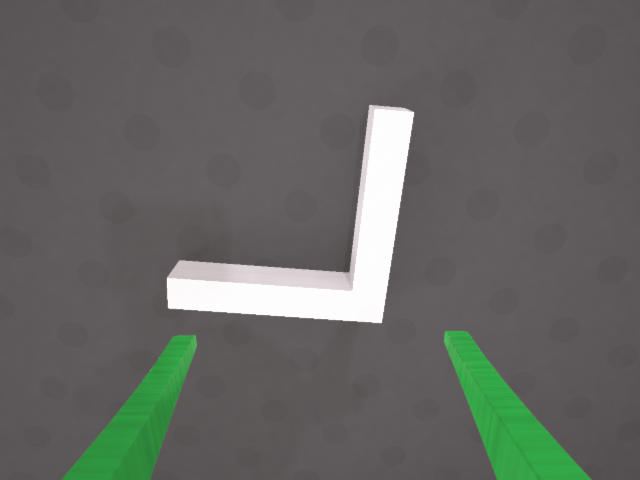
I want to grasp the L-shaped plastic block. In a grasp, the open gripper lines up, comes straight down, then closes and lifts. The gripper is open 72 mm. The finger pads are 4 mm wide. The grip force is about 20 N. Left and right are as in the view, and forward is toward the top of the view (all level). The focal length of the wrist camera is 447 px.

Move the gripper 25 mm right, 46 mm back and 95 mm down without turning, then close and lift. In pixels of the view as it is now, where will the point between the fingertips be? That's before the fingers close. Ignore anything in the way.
[365, 310]

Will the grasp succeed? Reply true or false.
false

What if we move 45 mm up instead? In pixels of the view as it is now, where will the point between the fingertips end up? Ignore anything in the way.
[322, 468]

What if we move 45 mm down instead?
[319, 272]

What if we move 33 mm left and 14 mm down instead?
[217, 314]

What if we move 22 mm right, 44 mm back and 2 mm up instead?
[389, 460]

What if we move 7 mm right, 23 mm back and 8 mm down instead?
[343, 384]

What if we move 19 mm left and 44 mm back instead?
[261, 453]

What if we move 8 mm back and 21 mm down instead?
[319, 323]
